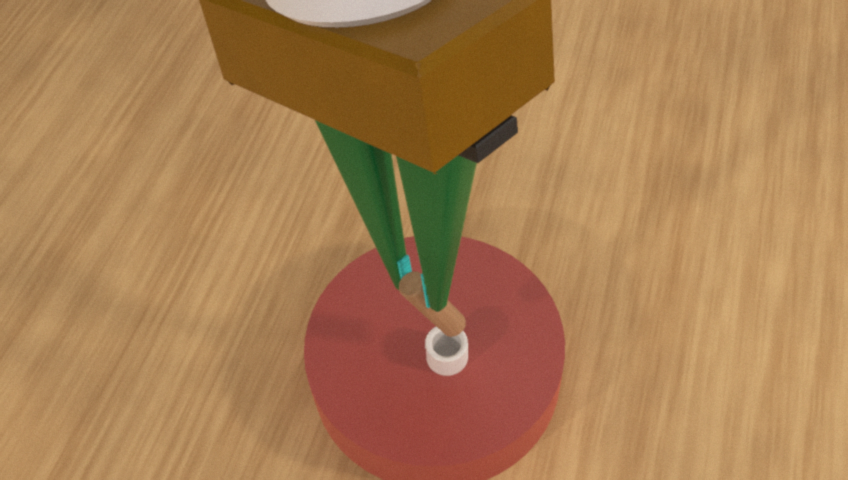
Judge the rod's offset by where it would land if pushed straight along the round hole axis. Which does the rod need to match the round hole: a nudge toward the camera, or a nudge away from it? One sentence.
It needs a nudge toward the camera.

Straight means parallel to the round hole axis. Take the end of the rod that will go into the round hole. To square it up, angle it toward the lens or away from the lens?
Toward the lens

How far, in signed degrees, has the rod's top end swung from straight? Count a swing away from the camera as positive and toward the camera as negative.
-5.3°

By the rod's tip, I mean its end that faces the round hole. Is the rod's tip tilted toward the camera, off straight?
No.

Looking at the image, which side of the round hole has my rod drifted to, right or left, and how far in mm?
Right, 3.3 mm

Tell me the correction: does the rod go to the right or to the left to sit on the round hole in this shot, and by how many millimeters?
To the left, 3.3 millimeters

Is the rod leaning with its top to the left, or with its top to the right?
Top to the left

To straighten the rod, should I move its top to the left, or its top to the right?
Top to the right

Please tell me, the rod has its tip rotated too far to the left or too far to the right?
Too far to the right.
